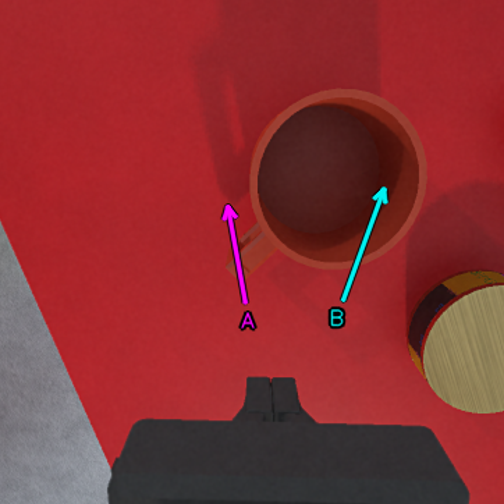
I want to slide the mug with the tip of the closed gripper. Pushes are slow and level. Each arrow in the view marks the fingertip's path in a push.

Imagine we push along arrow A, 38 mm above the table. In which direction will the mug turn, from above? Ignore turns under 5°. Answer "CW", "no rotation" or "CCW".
CW
